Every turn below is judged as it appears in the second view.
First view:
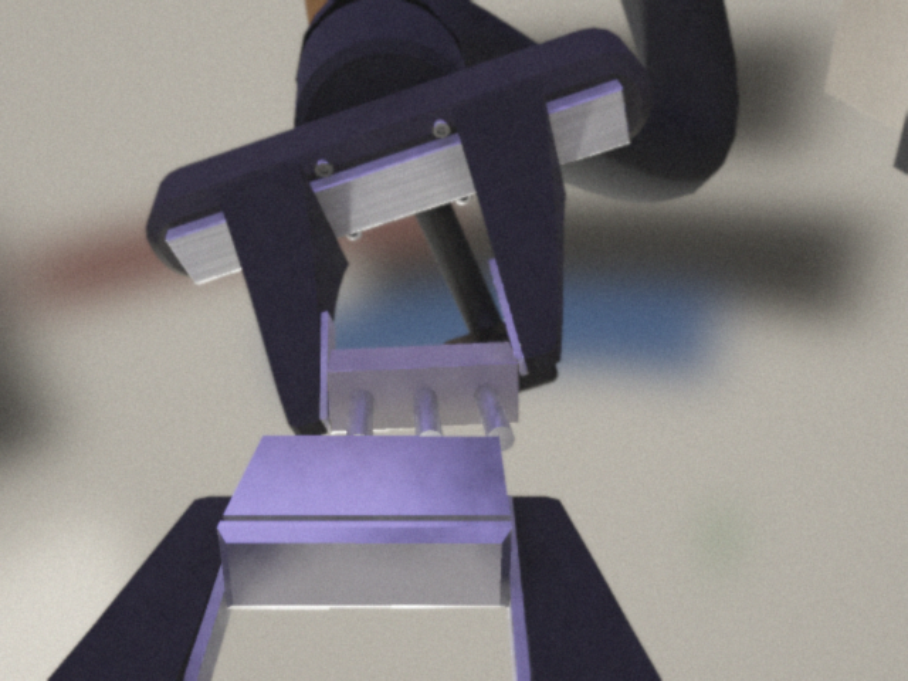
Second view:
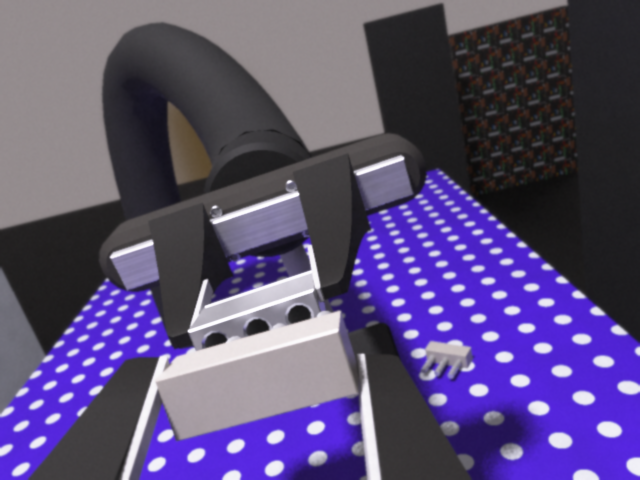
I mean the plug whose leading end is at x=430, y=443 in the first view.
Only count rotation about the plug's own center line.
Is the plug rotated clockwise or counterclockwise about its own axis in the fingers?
Counterclockwise

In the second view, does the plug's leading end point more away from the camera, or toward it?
Away
